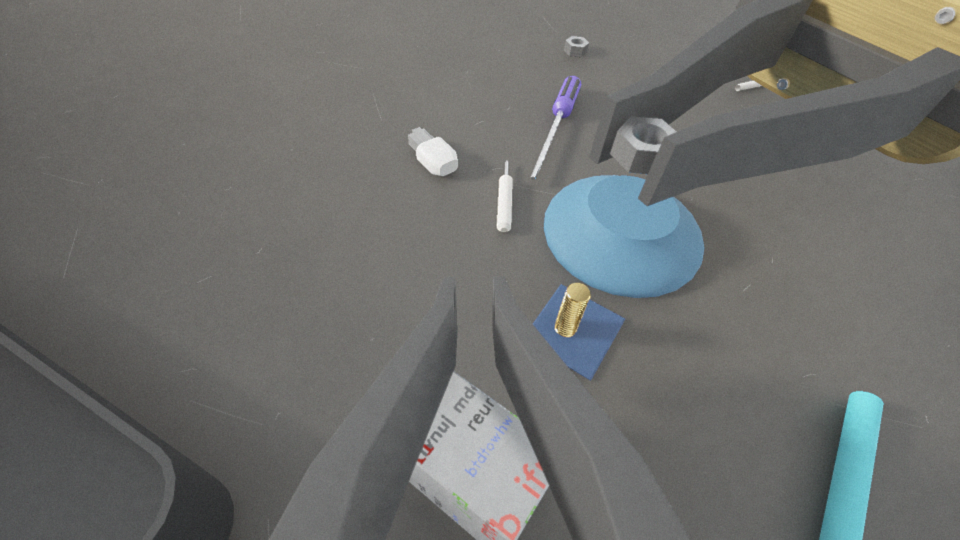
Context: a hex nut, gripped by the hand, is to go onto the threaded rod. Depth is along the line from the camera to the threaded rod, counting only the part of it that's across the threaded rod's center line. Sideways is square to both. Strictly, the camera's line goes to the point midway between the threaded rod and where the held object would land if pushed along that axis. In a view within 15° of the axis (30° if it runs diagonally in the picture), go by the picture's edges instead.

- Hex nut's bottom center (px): [640, 157]
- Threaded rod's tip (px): [578, 292]
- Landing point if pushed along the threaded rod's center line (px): [592, 276]
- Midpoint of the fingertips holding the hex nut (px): [627, 152]
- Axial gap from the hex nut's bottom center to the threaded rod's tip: 60.9 mm
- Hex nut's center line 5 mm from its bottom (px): [645, 143]

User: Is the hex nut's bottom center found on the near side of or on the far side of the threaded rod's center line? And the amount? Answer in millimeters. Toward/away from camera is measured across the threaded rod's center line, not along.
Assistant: Far side, 10.0 mm
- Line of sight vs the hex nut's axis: 55°
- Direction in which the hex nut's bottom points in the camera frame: [-0.04, 0.61, 0.79]
